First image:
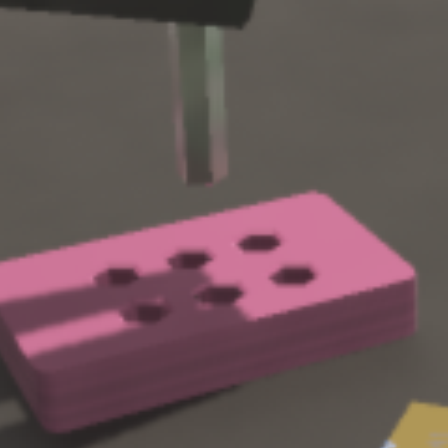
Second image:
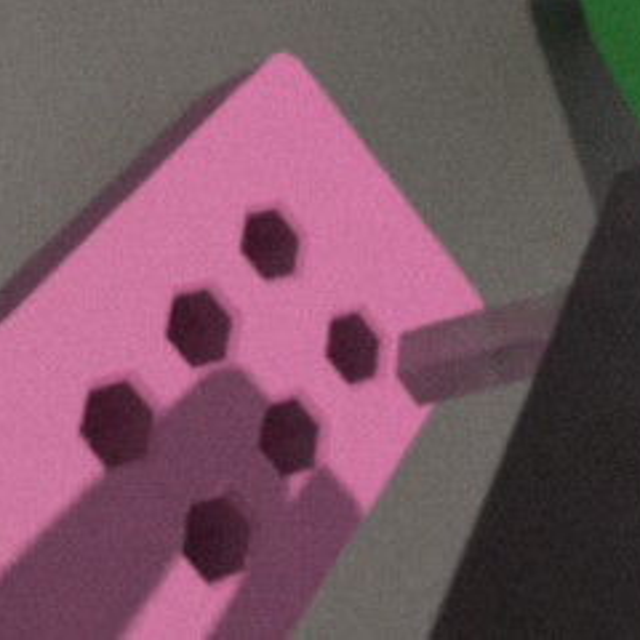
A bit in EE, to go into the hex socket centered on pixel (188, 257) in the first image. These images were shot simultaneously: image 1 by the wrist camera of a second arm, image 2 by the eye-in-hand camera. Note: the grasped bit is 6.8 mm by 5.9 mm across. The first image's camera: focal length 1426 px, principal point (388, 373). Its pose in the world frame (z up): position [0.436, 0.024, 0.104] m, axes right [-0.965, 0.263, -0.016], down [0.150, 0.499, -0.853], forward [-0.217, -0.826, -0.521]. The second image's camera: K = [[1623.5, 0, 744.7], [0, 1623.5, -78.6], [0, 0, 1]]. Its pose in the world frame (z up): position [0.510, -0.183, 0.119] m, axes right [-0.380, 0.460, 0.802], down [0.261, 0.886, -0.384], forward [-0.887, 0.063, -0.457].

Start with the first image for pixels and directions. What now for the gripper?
Swing the bit's back end 4 deg away from the camera, pivoting on its leading end. Shift the bit 3 mm left and 10 mm away from the camera. Then guide it straight in.
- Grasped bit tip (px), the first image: (202, 176)
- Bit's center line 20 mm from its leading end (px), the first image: (195, 36)
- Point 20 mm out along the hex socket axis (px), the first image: (175, 128)
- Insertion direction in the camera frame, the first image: [0.02, 0.85, 0.52]
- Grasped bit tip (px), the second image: (418, 366)
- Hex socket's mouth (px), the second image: (204, 325)
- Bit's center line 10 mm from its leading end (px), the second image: (517, 339)
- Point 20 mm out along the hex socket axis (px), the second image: (373, 255)
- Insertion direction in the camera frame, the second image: [-0.80, 0.38, 0.46]
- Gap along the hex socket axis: 17 mm
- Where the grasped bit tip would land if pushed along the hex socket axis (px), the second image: (277, 417)
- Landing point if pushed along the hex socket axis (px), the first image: (212, 285)
